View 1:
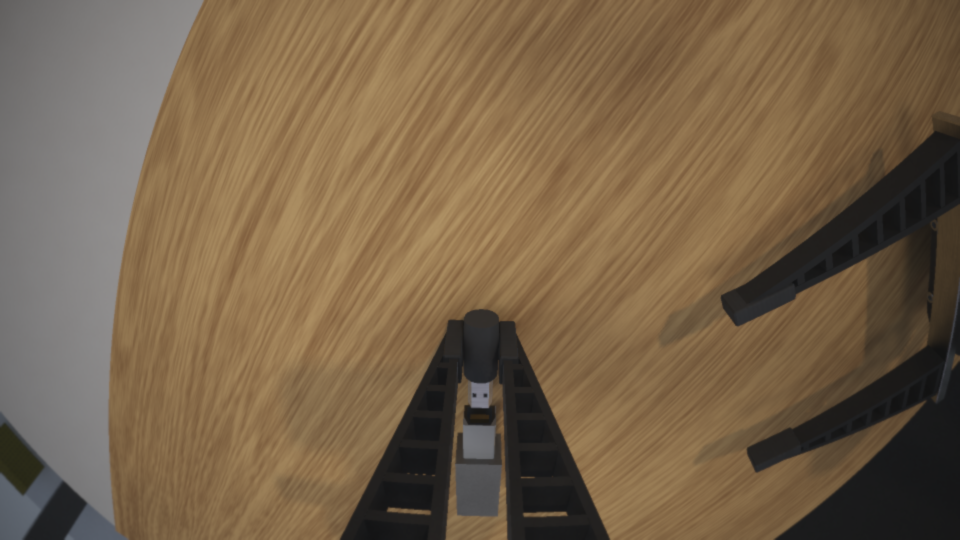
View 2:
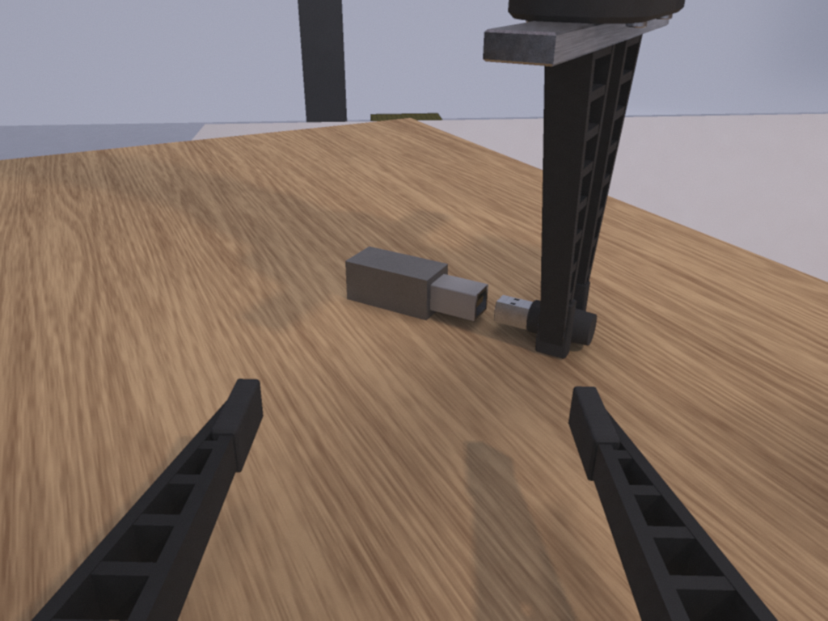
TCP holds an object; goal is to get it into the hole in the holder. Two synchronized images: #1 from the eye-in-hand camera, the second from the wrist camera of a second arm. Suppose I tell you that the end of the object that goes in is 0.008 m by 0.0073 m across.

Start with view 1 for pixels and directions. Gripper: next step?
It's lined up and straight, so guide it straight in.

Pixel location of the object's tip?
[480, 400]

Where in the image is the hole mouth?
[479, 415]

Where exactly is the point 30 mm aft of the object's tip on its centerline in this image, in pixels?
[481, 326]

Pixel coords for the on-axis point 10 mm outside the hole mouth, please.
[480, 393]

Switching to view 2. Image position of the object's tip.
[498, 307]

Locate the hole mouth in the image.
[481, 302]

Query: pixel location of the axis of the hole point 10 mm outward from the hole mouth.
[507, 309]

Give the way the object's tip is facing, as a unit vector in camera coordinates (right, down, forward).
[-0.88, -0.23, 0.43]

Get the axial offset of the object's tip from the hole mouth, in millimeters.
7 mm

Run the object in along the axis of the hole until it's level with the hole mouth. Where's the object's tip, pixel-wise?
[481, 303]

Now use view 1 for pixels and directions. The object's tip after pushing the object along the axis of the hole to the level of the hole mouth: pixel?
[479, 414]
